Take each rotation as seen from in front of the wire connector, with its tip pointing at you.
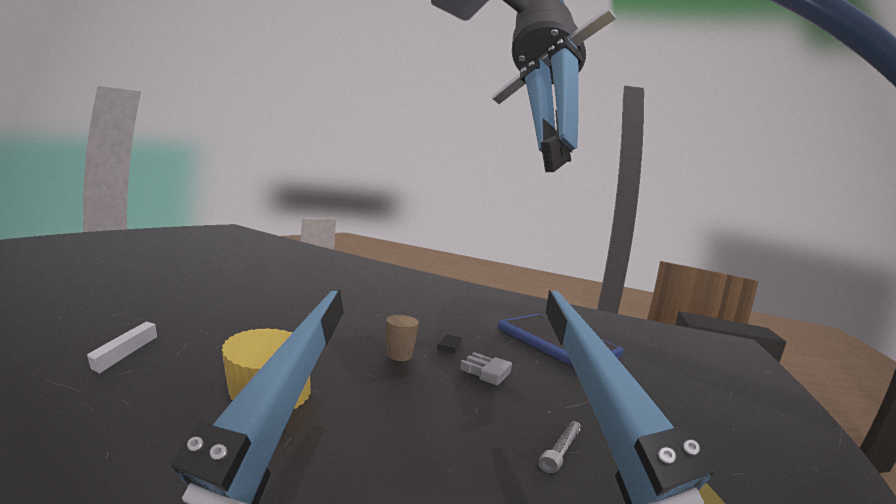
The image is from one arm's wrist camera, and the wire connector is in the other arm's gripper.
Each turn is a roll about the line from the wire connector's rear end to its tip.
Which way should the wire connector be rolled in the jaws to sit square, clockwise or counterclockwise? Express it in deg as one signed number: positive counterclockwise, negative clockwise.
25

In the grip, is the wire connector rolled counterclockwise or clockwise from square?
Clockwise

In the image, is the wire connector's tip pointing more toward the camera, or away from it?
Toward
